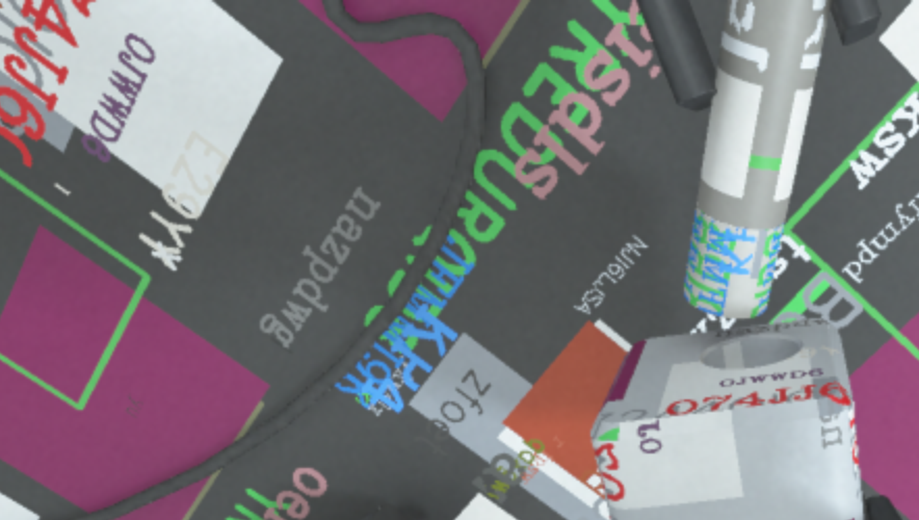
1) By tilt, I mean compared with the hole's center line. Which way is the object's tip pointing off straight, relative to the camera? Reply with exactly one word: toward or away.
away

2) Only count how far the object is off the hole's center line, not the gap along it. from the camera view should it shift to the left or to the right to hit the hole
to the right

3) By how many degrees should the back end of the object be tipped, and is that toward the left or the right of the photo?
18°, toward the left.

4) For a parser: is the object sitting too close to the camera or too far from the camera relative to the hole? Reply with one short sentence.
It is too far from the camera.

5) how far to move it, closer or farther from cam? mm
closer, 4.1 mm
